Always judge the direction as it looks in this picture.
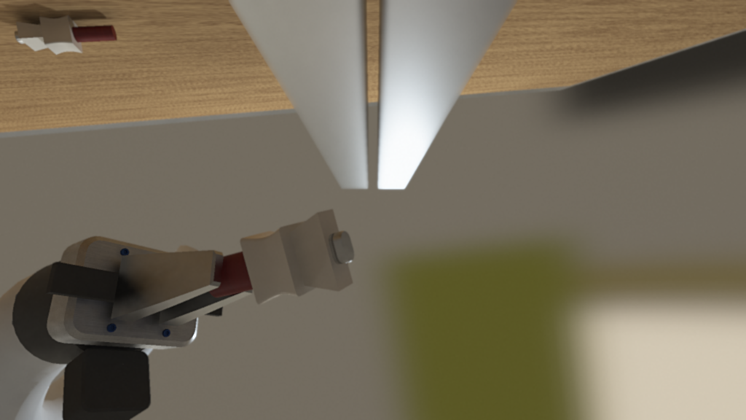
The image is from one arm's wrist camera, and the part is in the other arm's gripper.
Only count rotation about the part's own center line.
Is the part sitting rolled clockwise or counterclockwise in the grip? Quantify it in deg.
26° counterclockwise
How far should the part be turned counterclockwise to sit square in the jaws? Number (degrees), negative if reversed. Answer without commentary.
-26
